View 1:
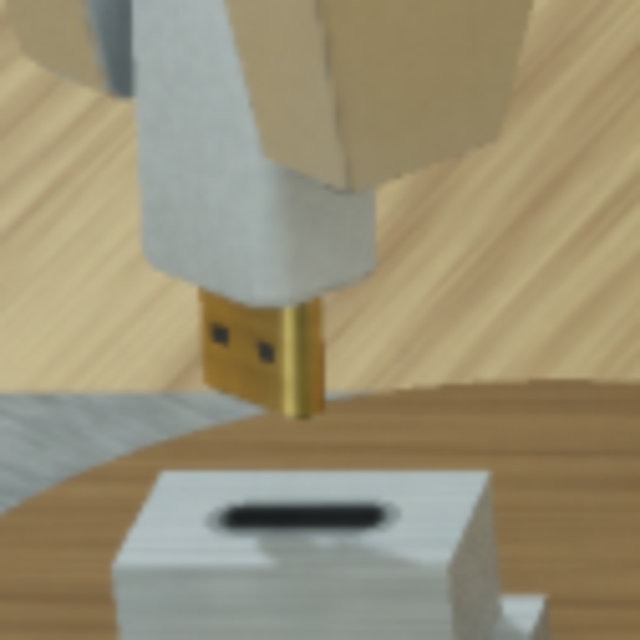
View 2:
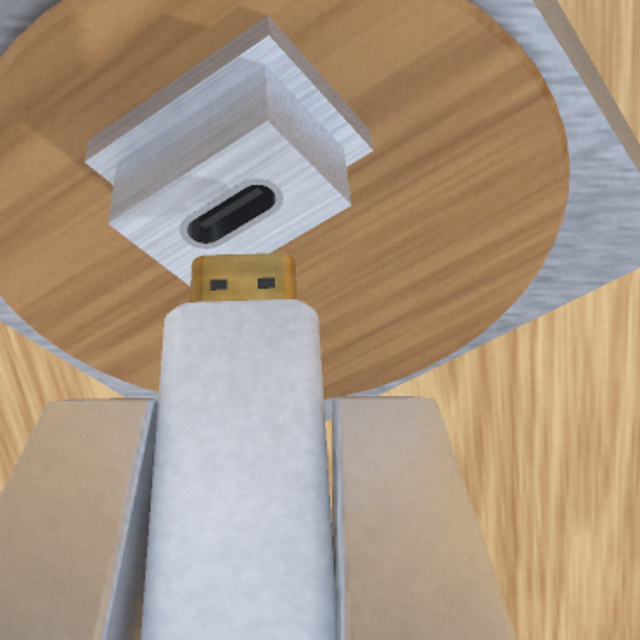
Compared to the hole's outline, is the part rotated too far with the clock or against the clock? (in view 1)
with

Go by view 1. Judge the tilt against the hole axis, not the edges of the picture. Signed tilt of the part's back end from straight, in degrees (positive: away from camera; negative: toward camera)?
+2°

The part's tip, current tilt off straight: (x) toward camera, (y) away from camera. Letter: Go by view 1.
x

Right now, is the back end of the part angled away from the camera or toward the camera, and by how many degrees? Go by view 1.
Away from the camera, 2 degrees

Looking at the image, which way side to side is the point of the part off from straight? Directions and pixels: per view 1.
Left

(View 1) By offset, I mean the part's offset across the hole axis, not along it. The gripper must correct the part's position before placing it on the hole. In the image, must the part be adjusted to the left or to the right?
To the right

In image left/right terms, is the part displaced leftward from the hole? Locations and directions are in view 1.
Yes
